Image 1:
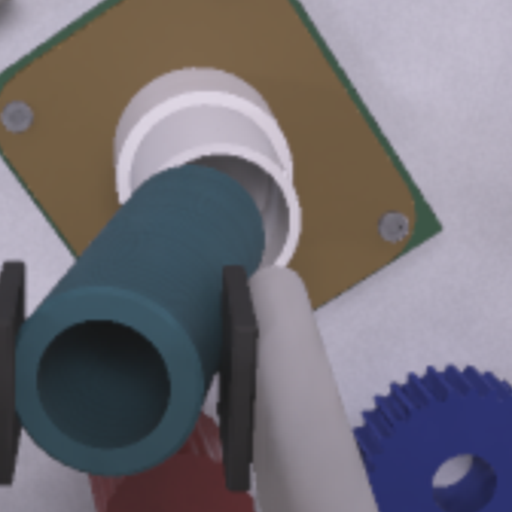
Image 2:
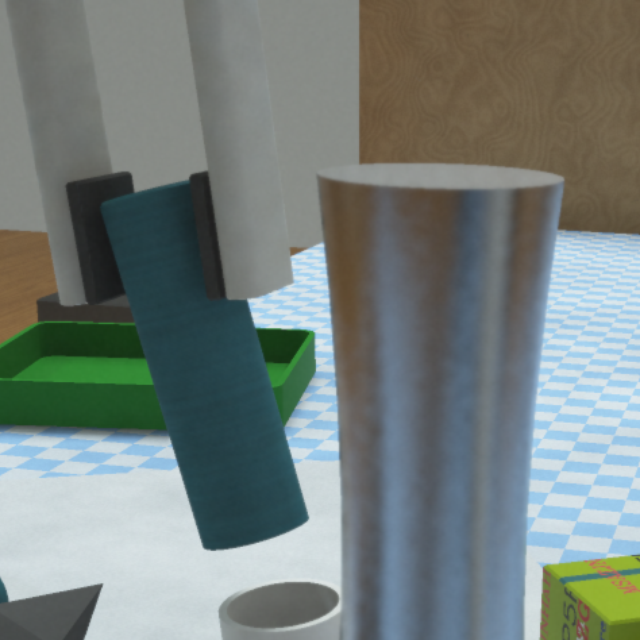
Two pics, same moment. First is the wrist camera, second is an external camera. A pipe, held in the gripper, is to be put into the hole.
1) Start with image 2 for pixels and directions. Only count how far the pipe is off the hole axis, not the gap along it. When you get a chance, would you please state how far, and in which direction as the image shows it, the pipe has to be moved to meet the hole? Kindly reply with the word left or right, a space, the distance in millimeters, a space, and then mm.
right 3.2 mm

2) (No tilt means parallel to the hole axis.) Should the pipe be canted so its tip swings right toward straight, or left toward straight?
Left

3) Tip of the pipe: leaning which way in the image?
Right

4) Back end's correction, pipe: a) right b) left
a

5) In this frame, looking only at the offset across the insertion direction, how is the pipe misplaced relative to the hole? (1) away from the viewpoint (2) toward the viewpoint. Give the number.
1

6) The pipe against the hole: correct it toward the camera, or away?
toward the camera

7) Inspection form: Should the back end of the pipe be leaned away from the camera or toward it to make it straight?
The back end should be leaned 9° toward the camera.

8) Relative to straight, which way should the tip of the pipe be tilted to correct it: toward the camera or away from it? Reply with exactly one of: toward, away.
away

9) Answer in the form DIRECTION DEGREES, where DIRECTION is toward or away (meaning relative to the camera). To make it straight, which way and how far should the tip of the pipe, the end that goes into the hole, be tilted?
away 9
